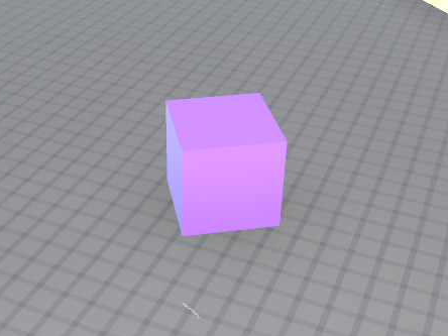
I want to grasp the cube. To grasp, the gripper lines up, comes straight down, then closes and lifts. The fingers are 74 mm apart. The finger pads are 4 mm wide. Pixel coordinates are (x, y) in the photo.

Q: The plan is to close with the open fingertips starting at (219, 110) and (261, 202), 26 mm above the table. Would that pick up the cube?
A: Yes.
